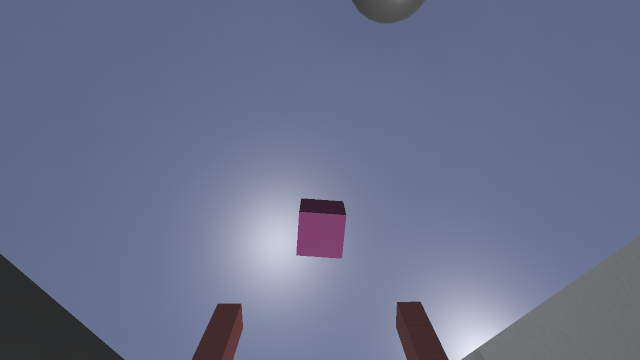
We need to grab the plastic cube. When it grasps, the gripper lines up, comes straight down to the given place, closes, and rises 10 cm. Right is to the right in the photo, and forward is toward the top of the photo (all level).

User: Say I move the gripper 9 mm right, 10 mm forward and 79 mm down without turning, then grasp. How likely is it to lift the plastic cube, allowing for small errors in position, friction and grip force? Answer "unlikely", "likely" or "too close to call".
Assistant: likely

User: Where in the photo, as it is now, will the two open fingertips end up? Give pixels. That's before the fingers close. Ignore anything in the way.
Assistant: (280, 224) and (384, 223)

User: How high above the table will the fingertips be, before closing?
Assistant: 13 mm
